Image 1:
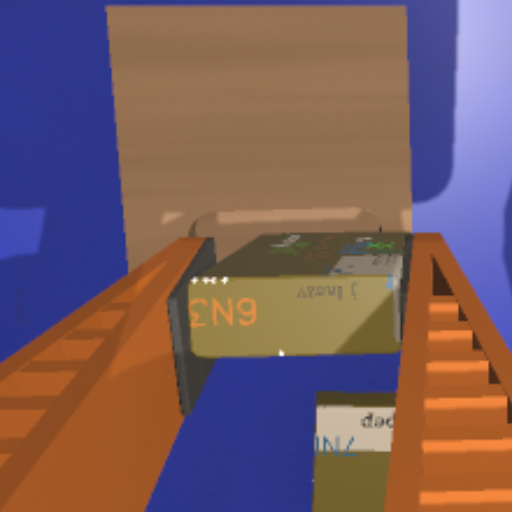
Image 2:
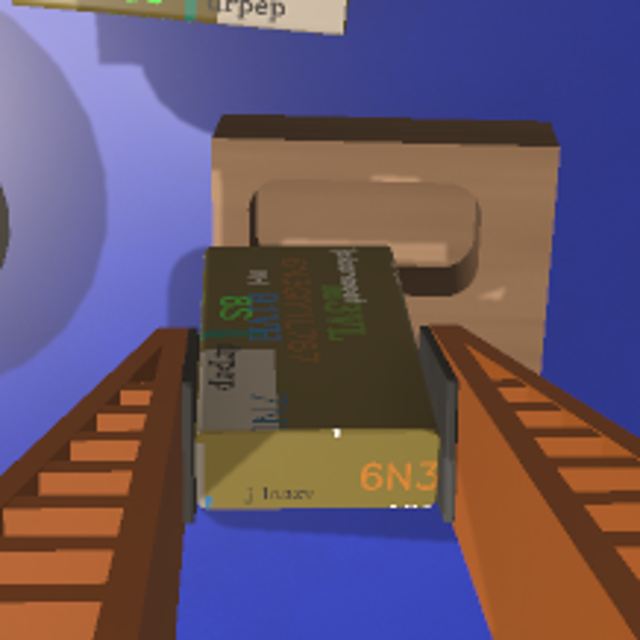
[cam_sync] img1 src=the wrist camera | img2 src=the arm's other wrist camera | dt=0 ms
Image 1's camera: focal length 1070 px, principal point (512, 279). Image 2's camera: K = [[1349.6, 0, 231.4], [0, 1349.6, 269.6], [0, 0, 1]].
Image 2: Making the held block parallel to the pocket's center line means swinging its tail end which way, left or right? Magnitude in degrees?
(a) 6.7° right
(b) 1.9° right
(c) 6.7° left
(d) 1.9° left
c
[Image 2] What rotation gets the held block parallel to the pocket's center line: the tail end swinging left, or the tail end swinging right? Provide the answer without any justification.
Left
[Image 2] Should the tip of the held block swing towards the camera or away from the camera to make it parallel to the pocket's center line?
Away
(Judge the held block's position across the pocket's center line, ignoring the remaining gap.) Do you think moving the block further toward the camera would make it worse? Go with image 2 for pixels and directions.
No
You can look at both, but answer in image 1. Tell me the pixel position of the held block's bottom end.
(337, 261)
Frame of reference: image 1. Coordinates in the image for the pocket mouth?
(287, 259)
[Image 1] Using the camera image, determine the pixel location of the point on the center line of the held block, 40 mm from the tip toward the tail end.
(302, 307)
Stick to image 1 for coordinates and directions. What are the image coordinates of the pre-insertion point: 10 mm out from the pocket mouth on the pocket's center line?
(285, 270)
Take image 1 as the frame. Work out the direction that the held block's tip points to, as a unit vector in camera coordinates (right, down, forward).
[-0.05, -0.16, 0.99]
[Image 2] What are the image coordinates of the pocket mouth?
(363, 238)
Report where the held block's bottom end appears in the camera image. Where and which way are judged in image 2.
(297, 277)
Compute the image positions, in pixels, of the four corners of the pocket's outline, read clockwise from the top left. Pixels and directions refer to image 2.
(248, 177), (483, 184), (476, 298), (248, 289)
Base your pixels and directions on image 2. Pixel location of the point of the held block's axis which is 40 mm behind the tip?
(314, 438)
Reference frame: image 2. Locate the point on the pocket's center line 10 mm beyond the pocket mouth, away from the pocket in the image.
(361, 264)
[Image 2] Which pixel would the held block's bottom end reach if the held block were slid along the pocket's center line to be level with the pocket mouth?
(303, 246)
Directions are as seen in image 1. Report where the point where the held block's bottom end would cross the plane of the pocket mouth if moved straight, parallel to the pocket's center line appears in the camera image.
(336, 248)
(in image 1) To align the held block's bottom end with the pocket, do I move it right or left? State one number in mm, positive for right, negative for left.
-8.3
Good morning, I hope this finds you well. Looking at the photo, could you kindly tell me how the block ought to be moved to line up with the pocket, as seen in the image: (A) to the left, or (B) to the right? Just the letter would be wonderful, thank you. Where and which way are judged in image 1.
A
